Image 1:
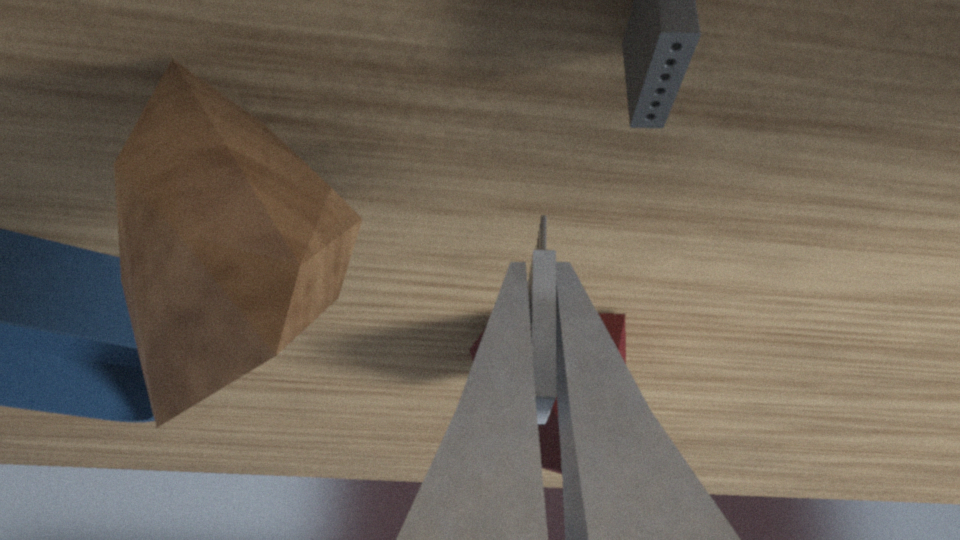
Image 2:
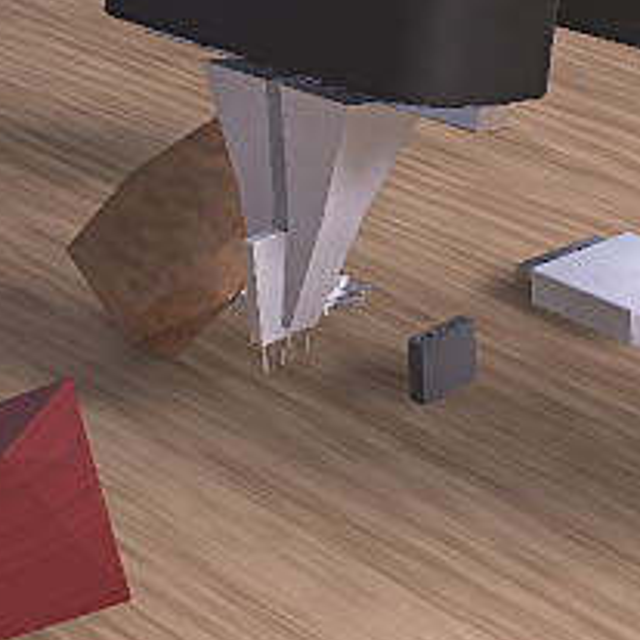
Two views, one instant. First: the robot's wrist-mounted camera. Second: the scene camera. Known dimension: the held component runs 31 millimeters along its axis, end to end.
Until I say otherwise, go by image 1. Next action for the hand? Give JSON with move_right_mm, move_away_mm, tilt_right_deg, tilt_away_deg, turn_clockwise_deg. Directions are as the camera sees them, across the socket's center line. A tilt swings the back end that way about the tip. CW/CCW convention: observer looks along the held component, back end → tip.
{"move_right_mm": 18.7, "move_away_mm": -32.9, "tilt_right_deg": 2, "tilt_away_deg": 0, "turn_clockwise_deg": 0}
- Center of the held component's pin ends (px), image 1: (540, 235)
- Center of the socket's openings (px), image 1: (662, 84)
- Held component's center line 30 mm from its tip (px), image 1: (538, 408)
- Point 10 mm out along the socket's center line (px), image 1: (670, 150)
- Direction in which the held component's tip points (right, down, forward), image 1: [0.05, -0.90, 0.43]
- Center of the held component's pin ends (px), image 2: (287, 361)
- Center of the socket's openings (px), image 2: (441, 330)
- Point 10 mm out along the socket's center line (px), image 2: (439, 288)
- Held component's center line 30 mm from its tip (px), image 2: (275, 233)
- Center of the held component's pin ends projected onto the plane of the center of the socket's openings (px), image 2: (287, 370)
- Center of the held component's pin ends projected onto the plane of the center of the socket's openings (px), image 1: (540, 225)
